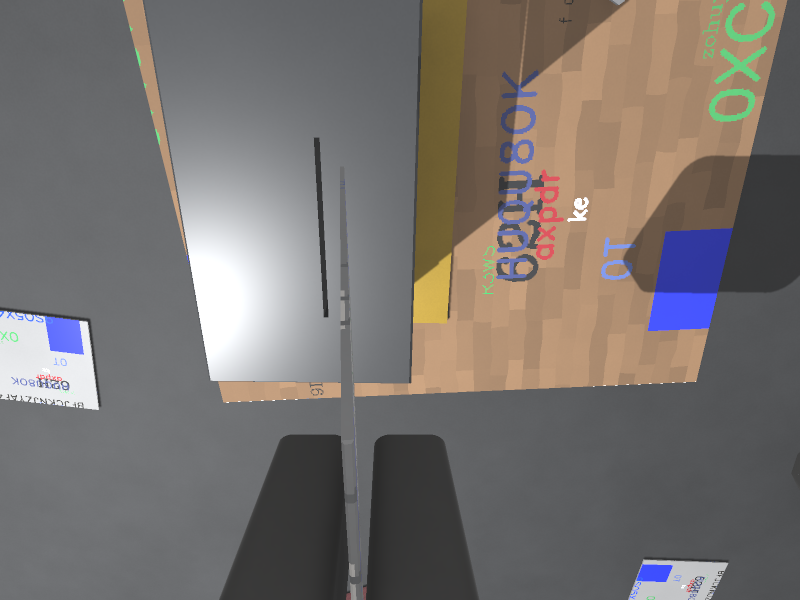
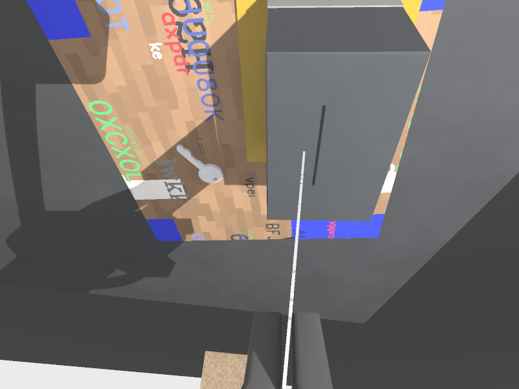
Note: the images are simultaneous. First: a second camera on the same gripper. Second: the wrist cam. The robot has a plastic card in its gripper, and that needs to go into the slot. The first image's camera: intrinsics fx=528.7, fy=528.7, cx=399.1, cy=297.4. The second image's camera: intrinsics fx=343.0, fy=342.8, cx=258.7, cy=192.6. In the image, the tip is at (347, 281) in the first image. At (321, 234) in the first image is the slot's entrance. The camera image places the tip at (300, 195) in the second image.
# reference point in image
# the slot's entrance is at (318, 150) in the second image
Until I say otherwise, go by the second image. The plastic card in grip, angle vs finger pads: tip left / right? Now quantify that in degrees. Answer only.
right, 5.8°

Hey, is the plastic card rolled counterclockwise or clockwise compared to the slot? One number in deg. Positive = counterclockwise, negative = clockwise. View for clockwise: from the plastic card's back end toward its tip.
0.9

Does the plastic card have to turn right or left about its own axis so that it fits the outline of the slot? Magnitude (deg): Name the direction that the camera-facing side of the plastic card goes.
right, 0.9°

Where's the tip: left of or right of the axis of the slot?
left
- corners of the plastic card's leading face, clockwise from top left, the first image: (340, 172), (344, 172), (353, 372), (350, 372)
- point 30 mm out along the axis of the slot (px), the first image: (305, 277)
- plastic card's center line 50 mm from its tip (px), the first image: (352, 417)
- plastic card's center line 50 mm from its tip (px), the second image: (292, 296)
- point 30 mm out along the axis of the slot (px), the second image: (322, 192)
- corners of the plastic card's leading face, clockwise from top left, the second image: (302, 153), (305, 153), (299, 228), (297, 228)
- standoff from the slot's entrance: 32 mm
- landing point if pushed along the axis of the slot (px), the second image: (298, 149)
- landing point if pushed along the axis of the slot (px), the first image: (357, 235)

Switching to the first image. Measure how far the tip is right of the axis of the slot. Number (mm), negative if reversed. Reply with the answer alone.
10

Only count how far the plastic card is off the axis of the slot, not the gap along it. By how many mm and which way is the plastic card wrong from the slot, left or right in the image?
10 mm right
